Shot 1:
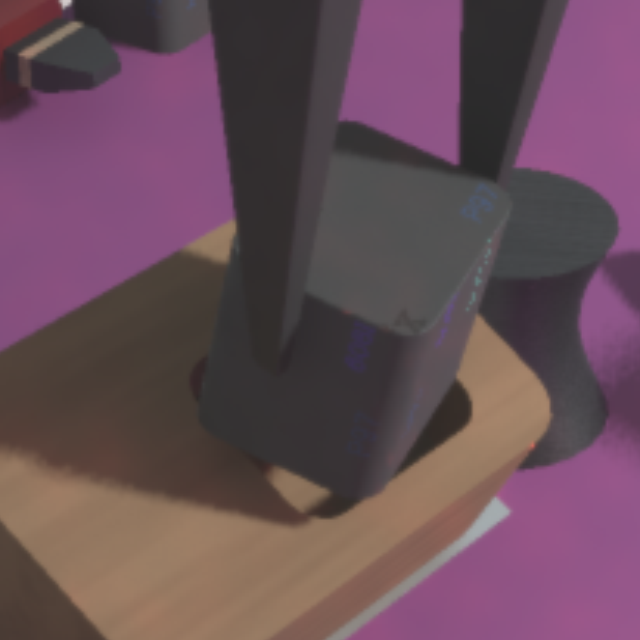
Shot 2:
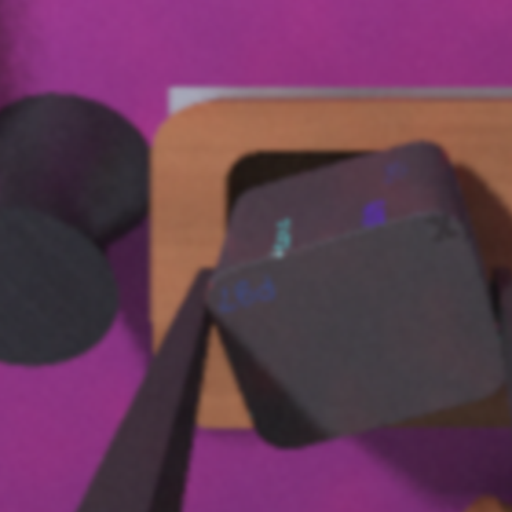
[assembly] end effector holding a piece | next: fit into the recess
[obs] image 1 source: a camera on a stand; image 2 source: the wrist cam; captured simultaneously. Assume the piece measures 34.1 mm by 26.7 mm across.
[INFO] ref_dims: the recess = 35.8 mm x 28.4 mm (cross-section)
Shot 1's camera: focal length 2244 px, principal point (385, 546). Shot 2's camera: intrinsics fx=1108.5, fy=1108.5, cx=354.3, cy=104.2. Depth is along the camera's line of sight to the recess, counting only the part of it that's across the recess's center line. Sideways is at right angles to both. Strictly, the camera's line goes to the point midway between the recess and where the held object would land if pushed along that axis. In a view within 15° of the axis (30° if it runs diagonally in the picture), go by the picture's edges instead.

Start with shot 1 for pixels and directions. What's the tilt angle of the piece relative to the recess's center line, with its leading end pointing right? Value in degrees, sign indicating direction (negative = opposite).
12

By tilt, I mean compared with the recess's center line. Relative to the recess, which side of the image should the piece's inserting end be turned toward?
Left

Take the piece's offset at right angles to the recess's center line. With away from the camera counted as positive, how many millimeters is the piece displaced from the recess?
-3.0 mm

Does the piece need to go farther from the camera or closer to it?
Farther from the camera, by 3.0 mm.

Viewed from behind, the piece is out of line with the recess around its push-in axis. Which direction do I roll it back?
Clockwise

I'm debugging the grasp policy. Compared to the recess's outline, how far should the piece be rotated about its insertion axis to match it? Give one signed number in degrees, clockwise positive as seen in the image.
18°

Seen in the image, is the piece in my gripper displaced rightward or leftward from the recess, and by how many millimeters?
Leftward, 0.8 mm

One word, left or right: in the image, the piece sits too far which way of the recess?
left

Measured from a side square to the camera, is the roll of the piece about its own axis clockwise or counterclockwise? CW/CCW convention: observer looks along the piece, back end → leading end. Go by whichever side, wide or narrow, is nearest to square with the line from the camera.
Clockwise

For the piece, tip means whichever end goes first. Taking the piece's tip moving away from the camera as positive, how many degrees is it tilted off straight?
-5°

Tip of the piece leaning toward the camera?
Yes

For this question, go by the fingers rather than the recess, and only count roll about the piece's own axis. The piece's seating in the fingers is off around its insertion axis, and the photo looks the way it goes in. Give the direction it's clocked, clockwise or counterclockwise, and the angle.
counterclockwise, 18°

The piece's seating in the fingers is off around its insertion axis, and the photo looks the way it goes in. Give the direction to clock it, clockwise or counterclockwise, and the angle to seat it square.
clockwise, 18°
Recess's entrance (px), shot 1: (335, 394)
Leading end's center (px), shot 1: (331, 389)
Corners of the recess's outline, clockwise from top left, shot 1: (172, 376), (351, 266), (488, 411), (317, 533)
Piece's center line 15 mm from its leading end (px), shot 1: (353, 307)
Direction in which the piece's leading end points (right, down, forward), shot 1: [-0.21, 0.65, 0.73]
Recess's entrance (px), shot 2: (339, 241)
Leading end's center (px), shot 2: (359, 244)
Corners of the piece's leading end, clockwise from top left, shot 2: (224, 196), (442, 131), (492, 290), (281, 351)
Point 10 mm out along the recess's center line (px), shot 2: (338, 253)
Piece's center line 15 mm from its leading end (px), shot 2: (359, 286)
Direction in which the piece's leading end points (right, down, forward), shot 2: [0.01, -0.27, 0.96]
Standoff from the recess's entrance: 3.9 mm
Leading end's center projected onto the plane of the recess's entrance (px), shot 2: (359, 240)
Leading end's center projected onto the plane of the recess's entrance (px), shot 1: (321, 405)
